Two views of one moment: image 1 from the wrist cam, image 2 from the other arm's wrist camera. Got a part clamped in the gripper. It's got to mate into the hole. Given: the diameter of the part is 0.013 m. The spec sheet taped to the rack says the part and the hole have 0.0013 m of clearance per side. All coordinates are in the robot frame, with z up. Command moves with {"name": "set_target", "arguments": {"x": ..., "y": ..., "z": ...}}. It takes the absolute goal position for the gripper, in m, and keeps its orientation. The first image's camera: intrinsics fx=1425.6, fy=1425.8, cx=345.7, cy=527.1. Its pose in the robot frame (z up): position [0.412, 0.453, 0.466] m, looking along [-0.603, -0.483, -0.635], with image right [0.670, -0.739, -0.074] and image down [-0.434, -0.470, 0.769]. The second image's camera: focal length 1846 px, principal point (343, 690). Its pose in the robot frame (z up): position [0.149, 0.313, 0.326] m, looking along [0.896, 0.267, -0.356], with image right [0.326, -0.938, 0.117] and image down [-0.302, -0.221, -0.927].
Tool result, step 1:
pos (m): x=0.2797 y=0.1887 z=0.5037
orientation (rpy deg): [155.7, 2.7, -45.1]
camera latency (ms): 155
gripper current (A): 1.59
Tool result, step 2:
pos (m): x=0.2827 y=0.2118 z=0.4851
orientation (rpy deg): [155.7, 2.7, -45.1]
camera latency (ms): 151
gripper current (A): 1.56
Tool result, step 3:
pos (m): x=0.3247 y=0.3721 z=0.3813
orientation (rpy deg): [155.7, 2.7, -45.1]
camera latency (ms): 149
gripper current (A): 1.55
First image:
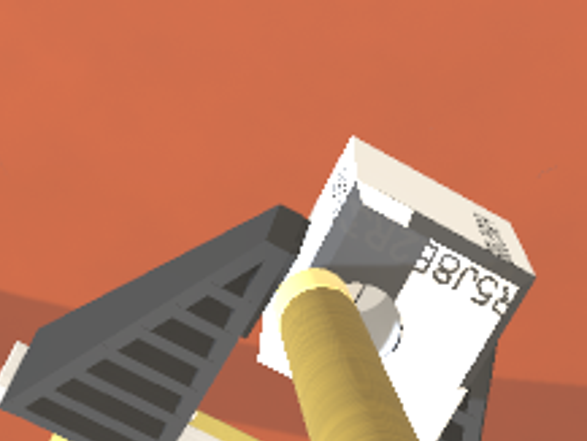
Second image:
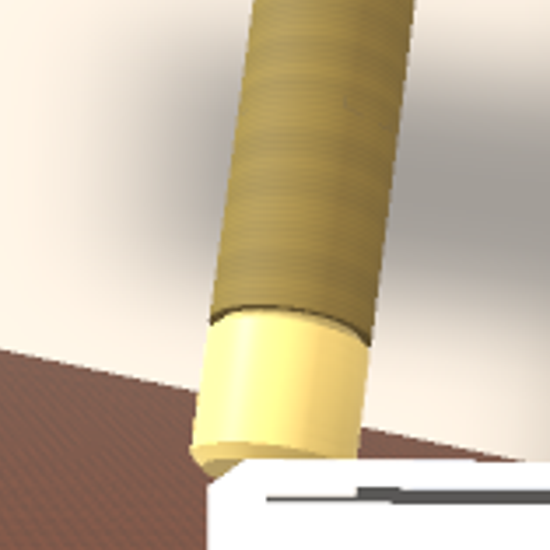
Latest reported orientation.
[155.7, 2.7, -45.1]
